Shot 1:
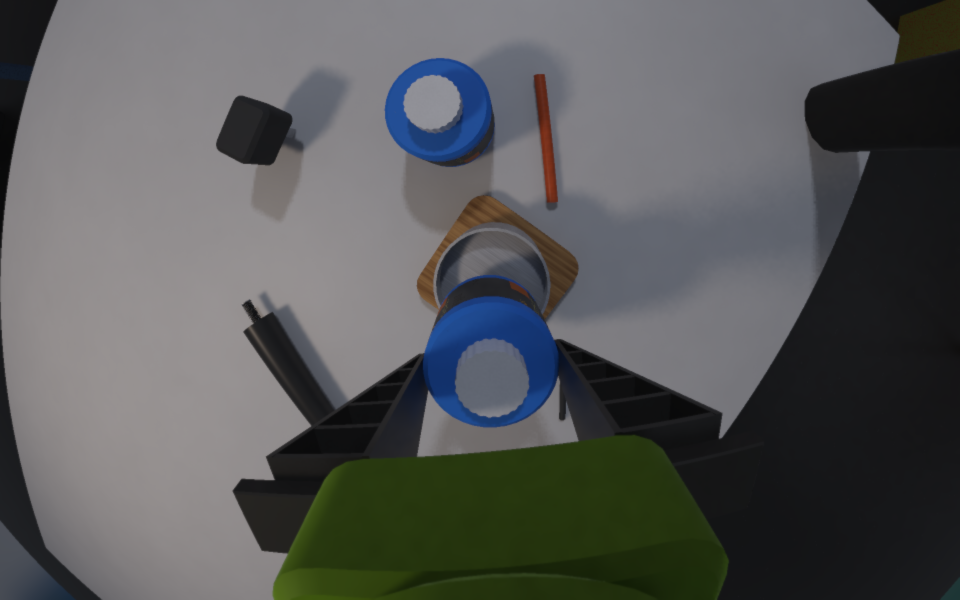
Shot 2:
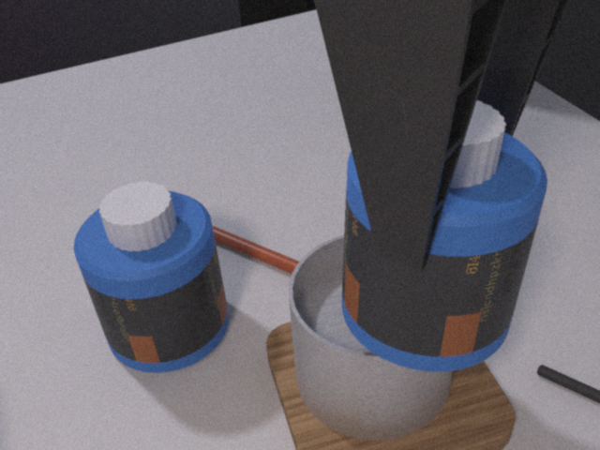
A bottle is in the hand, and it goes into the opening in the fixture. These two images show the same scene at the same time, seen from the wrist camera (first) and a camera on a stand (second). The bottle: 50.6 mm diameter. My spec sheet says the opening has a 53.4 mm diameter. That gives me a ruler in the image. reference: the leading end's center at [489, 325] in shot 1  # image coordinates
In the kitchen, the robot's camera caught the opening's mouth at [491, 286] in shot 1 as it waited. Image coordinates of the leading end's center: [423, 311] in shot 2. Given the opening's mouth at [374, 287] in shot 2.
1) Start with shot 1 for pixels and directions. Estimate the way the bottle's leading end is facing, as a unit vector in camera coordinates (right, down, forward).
[0.02, -0.26, 0.97]

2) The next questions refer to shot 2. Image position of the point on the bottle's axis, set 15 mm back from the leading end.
[429, 274]

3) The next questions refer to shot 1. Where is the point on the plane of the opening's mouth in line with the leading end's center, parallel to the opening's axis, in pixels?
[489, 324]

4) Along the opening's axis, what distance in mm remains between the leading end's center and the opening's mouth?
1.7 mm

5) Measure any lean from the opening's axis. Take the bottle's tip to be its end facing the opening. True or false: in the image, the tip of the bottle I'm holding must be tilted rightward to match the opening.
True

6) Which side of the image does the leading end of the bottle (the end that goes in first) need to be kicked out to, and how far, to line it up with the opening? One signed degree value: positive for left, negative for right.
-4°

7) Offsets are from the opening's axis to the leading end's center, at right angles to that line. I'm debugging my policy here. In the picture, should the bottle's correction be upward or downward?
Upward

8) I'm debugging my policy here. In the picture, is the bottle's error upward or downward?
Downward

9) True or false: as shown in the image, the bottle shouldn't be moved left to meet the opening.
True

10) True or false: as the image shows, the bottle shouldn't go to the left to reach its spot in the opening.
True

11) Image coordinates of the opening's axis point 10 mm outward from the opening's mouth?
[490, 291]

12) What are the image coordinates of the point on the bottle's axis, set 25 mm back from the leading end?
[490, 343]

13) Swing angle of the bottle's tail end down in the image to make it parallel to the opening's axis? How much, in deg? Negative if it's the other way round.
-1

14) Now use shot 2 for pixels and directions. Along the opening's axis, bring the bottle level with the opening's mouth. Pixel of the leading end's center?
[423, 314]

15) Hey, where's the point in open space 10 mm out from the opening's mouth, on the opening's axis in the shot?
[375, 265]

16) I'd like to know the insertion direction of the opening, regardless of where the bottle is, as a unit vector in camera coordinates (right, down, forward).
[0.06, 0.76, 0.64]

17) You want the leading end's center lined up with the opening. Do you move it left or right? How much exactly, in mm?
15.8 mm left

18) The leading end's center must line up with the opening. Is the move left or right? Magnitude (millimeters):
15.8 mm left
